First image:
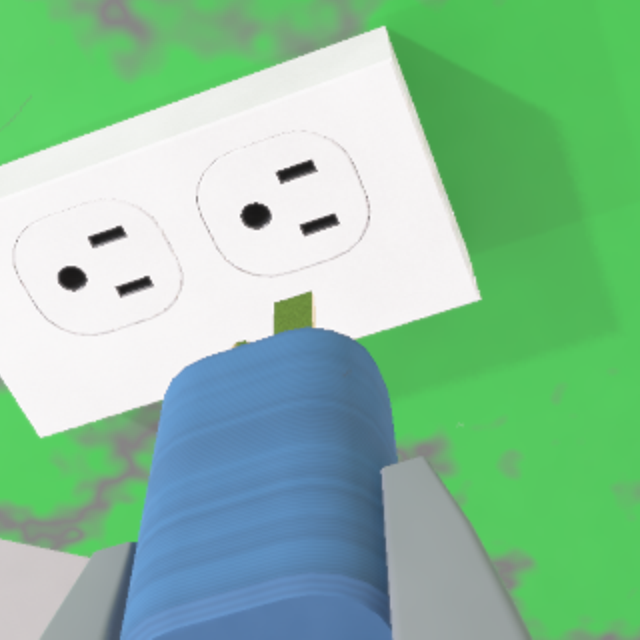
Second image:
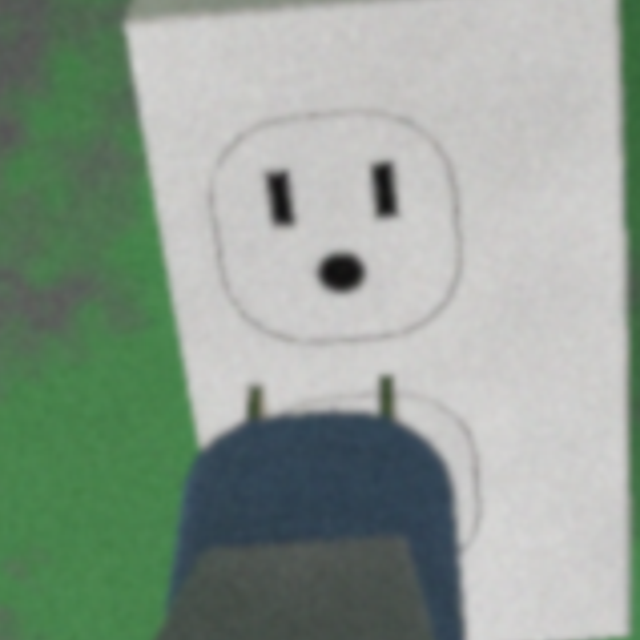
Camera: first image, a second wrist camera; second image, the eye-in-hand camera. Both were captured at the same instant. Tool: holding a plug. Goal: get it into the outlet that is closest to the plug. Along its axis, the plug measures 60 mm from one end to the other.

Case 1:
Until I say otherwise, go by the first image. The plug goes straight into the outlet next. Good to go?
Yes. It's lined up and straight, so guide it straight in.

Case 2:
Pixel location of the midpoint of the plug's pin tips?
(279, 339)

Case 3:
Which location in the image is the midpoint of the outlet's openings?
(283, 206)

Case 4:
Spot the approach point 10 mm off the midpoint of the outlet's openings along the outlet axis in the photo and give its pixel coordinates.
(283, 232)

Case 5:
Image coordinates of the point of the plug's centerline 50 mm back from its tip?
(271, 602)

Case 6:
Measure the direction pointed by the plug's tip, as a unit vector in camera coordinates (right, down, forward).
[0.00, -0.44, 0.90]

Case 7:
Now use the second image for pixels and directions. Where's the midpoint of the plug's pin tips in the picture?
(329, 445)

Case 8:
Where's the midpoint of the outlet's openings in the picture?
(336, 231)

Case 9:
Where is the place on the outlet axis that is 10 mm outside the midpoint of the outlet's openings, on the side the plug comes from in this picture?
(335, 273)

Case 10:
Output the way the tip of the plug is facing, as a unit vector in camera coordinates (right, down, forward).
[0.00, -0.44, 0.90]

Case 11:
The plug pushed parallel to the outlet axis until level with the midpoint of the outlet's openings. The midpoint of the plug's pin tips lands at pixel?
(337, 232)

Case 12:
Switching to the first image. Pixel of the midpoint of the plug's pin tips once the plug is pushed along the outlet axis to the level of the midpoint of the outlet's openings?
(282, 207)
